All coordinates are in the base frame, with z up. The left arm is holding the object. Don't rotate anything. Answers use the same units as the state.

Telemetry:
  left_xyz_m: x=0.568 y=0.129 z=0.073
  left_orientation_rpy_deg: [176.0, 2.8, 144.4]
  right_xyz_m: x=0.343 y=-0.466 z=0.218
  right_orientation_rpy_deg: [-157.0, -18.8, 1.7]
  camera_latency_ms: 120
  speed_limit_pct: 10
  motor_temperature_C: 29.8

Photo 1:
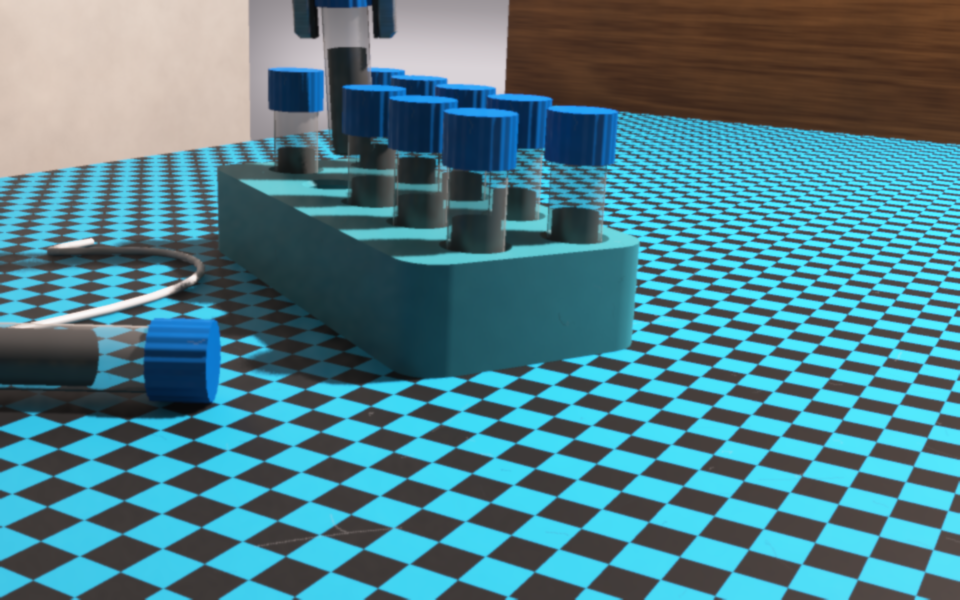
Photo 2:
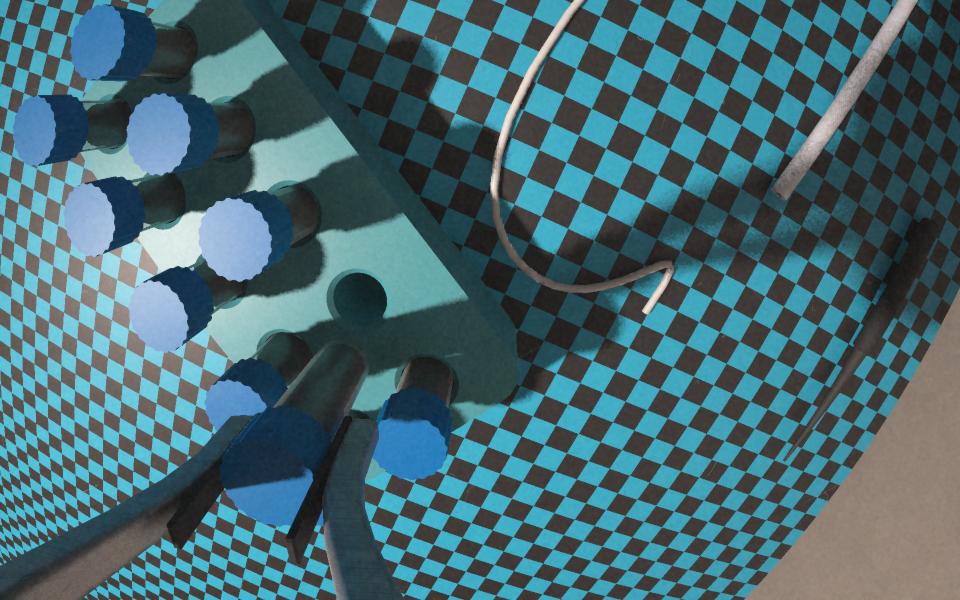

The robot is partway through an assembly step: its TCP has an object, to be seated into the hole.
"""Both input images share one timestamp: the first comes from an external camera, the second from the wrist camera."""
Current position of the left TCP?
x=0.568 y=0.129 z=0.073
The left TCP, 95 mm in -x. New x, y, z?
x=0.473 y=0.129 z=0.073
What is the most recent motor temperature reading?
29.8 C
